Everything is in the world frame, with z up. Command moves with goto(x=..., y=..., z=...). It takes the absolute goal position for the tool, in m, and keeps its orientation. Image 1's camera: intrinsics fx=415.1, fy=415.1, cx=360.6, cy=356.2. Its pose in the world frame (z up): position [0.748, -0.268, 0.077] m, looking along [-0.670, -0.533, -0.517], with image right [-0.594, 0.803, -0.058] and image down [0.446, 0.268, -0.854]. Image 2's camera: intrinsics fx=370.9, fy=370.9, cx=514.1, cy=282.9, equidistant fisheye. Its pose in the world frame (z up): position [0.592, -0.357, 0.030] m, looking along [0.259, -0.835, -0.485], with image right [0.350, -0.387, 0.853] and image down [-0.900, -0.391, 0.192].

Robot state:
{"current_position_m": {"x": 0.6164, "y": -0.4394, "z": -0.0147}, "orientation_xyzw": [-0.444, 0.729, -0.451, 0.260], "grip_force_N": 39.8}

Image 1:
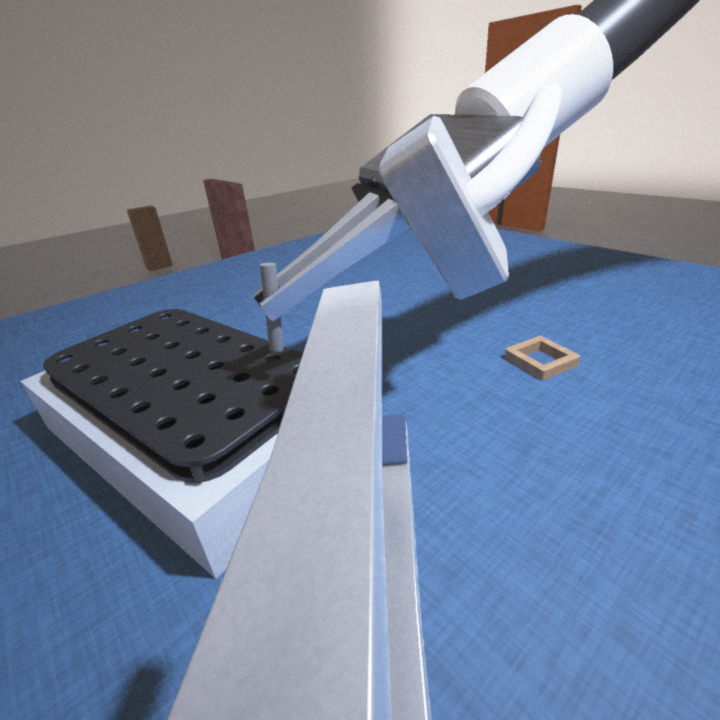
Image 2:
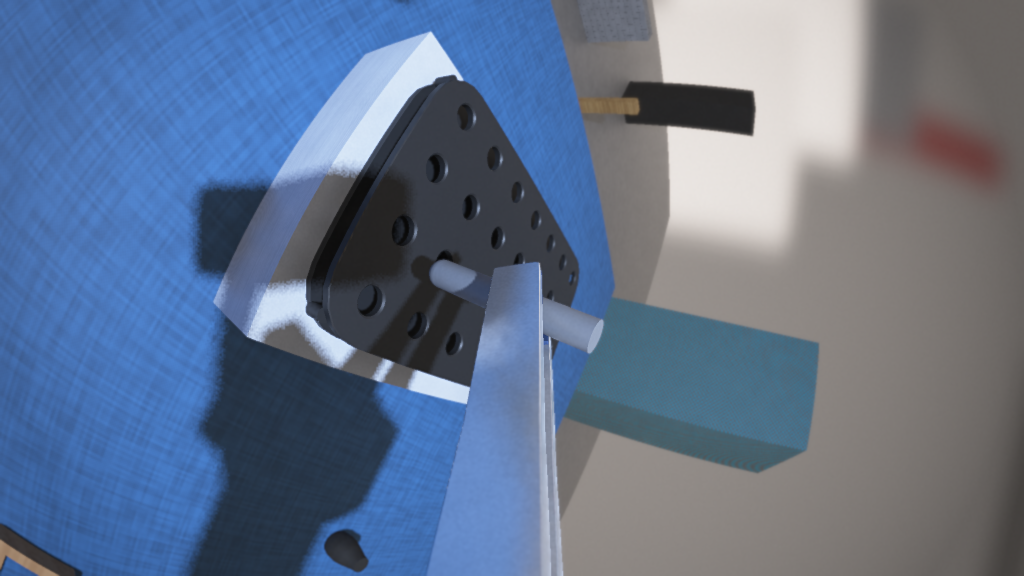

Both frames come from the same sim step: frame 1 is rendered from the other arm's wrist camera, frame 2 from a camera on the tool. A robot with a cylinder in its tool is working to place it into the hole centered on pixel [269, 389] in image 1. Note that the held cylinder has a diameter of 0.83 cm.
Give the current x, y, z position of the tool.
{"x": 0.6164, "y": -0.4394, "z": -0.0147}
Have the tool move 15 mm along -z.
goto(x=0.6164, y=-0.4394, z=-0.0297)
